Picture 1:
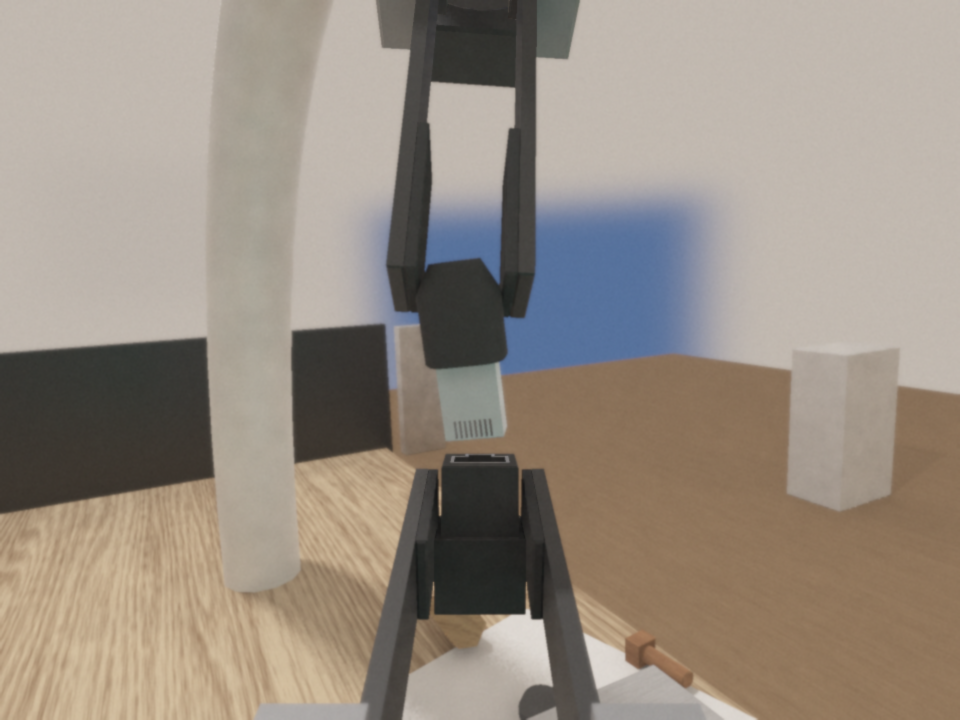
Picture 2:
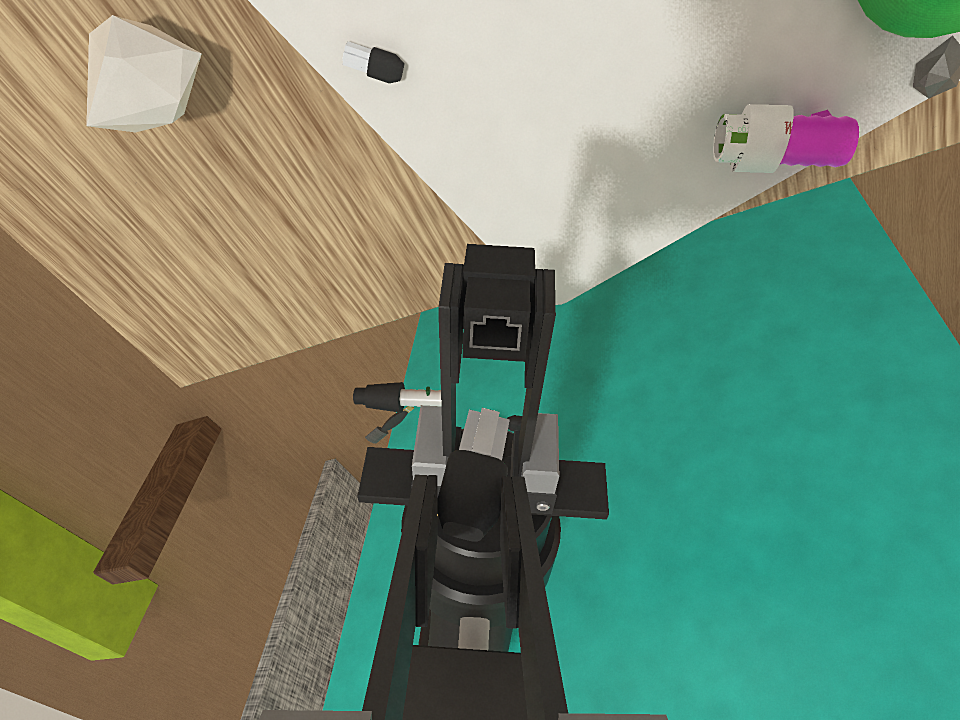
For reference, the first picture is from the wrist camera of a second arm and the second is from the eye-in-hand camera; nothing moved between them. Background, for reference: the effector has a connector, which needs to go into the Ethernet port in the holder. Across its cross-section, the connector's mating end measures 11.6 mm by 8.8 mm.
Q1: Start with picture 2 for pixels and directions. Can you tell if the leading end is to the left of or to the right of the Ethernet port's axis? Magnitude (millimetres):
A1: 0.8 mm left
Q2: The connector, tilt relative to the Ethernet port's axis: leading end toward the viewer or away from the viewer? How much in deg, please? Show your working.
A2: Leading end at (487, 420)
30 mm back along its center line: (466, 515)
If it were straight, that would be at (482, 506)
The difference has a component of 11.4 px away from the viewer
At about 2.59 px/mm, that's 11.4 / 2.59 = 4.4 mm
Its back end leans asin(4.4 / 30) = 8° that way, so its leading end points toward the viewer
So: 8 degrees toward
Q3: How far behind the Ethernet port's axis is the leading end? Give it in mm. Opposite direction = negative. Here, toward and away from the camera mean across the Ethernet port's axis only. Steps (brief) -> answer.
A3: Picture 2: leading end at (487, 420), Ethernet port at (495, 336)
Picture 1: leading end at (477, 434), Ethernet port at (480, 459)
Let g be the gap along the axis, d the offset away from picture 2's camera, and s the offset to the right in picture 2
s ≈ -0.8 mm
In picture 2 it looks 23.9 mm out along the axis: 0.59 g + 0.81 d = 23.9
In picture 1 it looks 4.9 mm out along the axis: 0.98 g - 0.19 d = 4.9
Solving: g = 9.4 mm, d = 22.7 mm
So: 22.7
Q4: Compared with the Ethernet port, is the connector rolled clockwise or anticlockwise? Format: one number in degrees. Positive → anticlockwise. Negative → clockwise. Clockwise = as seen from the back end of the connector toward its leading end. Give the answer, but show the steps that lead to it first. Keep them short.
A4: Across its leading end, its midline runs from (467, 415) to (507, 425)
Matched to the Ethernet port, that would run from (467, 417) to (507, 424)
So it's rolled about 8° clockwise
So: -8
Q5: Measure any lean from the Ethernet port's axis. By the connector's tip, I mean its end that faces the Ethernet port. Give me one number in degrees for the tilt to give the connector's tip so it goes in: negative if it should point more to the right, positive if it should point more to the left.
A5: +7°
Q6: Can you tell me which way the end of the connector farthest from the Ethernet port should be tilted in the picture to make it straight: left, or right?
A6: Right
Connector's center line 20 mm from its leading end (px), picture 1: (464, 336)
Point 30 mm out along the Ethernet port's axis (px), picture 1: (480, 332)
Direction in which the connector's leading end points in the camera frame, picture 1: [0.12, 0.98, 0.18]
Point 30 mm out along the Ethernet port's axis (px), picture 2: (491, 411)
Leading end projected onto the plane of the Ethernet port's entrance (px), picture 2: (488, 398)
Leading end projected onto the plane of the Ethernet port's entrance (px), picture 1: (477, 480)
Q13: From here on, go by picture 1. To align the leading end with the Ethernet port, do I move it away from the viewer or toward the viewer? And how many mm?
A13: 22.8 mm away
